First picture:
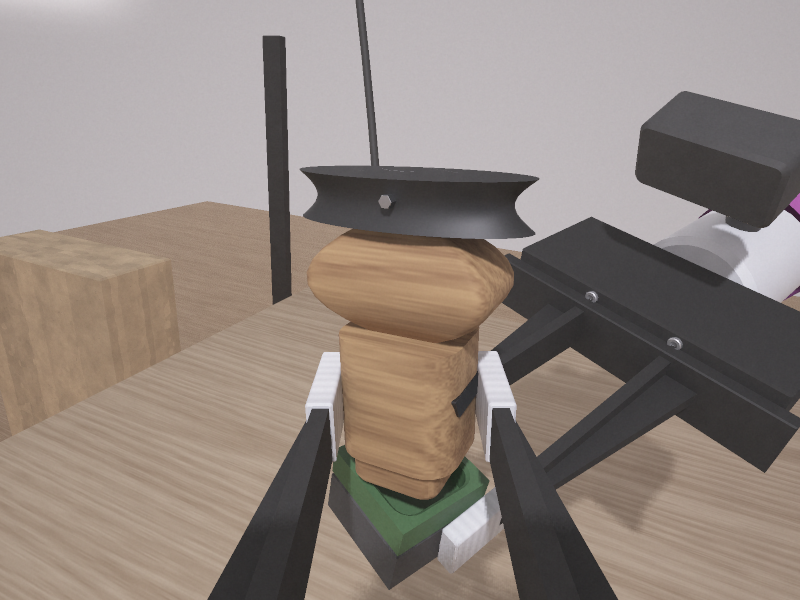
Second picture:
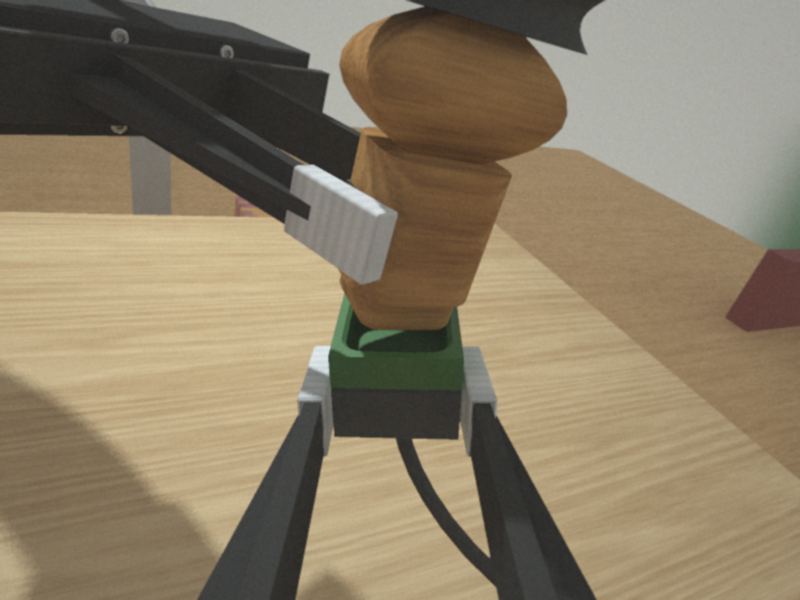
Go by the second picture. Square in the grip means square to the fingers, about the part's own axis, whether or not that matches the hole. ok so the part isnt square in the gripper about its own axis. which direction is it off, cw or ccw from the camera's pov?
cw
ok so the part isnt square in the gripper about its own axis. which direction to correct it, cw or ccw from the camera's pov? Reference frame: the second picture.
ccw
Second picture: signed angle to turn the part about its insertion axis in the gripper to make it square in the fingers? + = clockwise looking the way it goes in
-26.1°
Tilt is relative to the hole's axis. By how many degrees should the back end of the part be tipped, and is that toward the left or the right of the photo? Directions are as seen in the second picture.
14.9°, toward the left.
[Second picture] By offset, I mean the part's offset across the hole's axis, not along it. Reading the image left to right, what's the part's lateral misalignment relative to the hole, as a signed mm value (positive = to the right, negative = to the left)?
-1 mm
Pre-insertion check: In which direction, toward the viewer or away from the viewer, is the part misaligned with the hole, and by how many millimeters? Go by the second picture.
Away from the viewer, 3 mm
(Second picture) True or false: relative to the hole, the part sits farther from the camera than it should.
True
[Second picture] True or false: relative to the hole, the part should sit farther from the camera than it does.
False
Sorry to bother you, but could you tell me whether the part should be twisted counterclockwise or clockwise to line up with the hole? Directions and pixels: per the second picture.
Clockwise
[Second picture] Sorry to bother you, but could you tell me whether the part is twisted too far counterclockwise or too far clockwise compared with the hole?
Counterclockwise
